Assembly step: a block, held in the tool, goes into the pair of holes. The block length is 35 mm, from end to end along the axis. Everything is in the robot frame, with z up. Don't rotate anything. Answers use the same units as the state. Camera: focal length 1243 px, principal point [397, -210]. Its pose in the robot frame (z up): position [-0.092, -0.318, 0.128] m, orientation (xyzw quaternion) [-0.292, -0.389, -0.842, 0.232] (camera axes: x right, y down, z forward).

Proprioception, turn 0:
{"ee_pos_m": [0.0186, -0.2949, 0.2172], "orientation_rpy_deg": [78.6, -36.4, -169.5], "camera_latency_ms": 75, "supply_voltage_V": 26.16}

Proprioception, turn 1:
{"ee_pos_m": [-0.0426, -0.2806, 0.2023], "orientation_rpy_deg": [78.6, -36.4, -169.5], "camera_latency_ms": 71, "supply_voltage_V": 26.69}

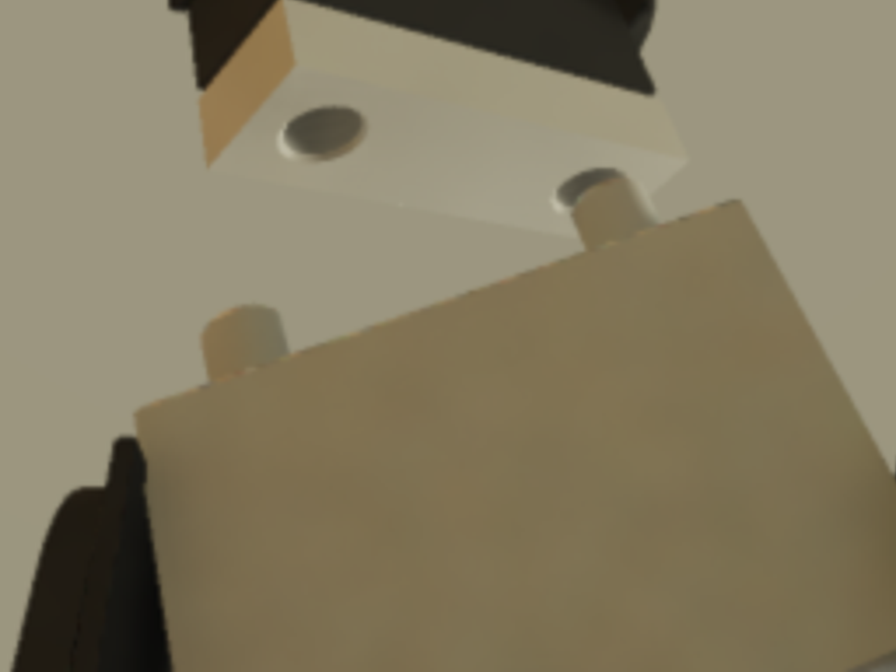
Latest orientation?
[78.6, -36.4, -169.5]
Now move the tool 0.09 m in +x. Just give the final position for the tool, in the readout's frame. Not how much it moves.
[0.0474, -0.2806, 0.2023]
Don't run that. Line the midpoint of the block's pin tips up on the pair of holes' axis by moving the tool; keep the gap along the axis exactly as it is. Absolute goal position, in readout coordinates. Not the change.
[-0.0438, -0.2799, 0.2102]
